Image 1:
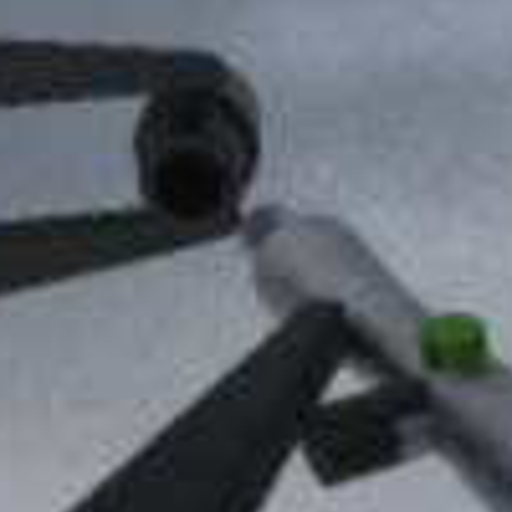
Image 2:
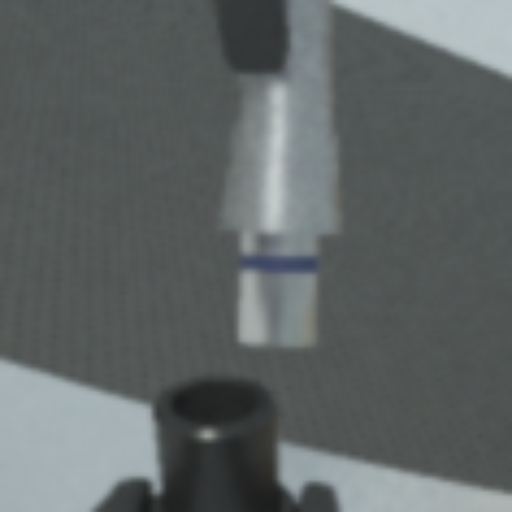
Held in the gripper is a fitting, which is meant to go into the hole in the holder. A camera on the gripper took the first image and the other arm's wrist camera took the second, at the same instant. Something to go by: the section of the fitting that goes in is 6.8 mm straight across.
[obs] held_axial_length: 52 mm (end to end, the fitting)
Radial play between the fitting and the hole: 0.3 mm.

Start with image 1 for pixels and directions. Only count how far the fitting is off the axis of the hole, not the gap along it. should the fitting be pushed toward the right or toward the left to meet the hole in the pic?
toward the left
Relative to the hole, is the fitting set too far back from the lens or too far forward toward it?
Too far back from the lens, 3.5 mm.
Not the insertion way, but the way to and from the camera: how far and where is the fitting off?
3.5 mm too far from the camera
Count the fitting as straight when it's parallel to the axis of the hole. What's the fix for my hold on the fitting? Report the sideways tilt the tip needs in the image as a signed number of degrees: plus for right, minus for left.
21.5°
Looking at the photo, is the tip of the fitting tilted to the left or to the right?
To the left.
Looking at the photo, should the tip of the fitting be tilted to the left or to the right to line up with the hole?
To the right.
